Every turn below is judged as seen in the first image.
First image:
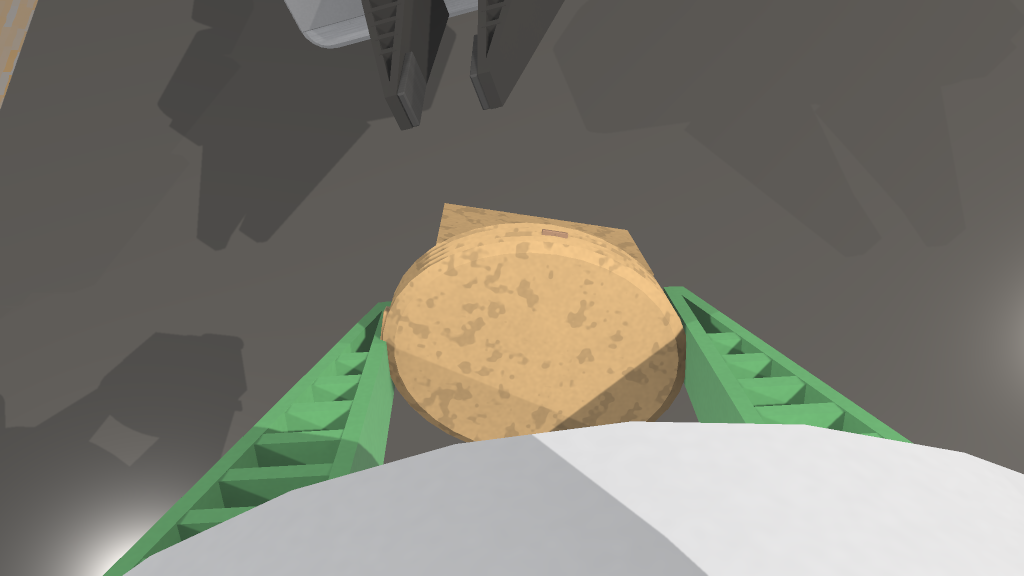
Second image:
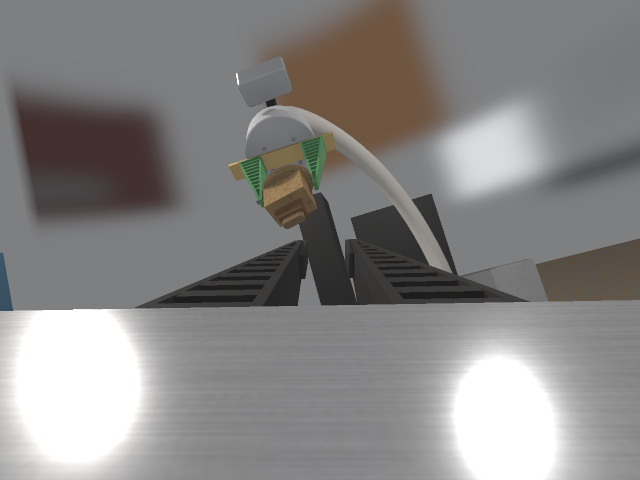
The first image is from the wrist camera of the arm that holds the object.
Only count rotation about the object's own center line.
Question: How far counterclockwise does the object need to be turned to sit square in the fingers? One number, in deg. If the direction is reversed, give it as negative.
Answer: 12
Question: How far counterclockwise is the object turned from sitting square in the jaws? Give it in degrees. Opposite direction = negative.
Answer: -12
